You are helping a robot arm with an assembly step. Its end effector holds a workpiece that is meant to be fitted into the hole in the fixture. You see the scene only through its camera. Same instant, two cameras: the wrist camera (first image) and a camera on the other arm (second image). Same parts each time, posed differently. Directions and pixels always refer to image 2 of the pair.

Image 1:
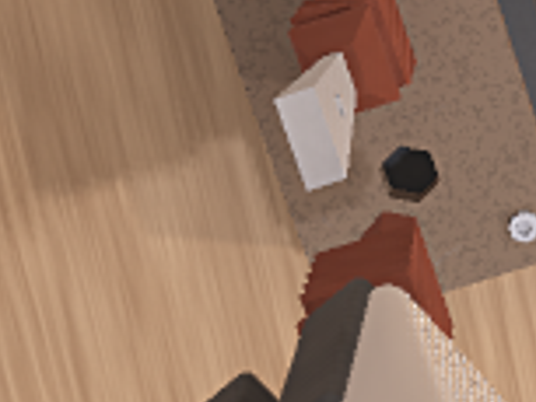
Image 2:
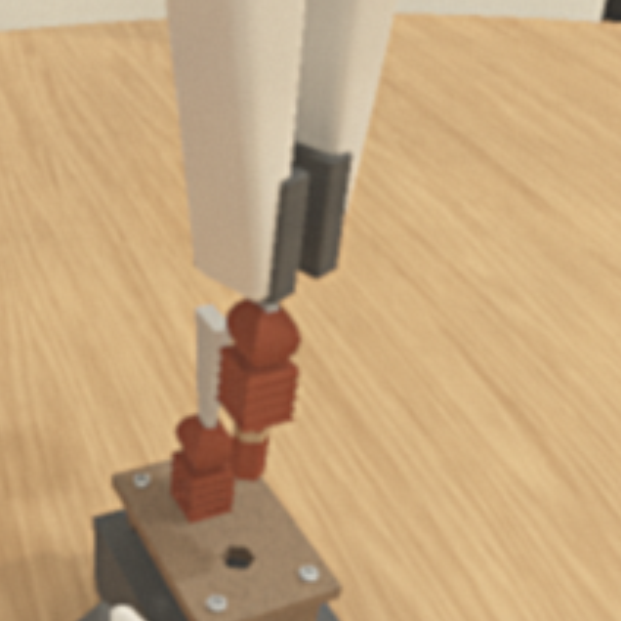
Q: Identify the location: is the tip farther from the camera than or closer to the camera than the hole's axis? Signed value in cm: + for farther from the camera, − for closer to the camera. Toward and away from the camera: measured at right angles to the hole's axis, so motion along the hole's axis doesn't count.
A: 0.00

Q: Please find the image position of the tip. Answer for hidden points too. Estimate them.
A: [247, 471]

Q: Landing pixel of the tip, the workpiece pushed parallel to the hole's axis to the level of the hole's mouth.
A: [237, 557]

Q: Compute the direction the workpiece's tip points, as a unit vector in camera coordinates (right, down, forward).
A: [-0.01, 0.74, 0.68]

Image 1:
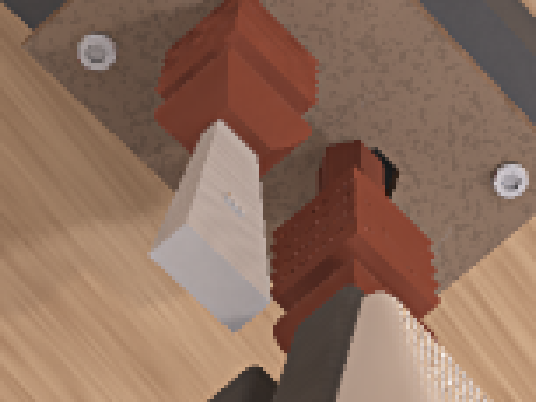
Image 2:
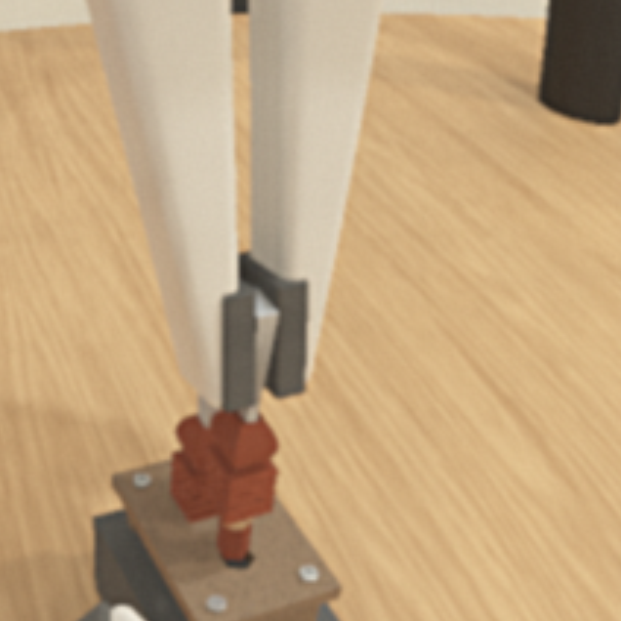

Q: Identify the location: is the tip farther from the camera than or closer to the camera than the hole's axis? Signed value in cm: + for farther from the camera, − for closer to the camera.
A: 0.20

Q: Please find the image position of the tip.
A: [232, 549]

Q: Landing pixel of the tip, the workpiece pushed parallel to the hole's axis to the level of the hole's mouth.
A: [232, 550]

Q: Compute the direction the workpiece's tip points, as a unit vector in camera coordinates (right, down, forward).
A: [0.00, 0.70, 0.71]
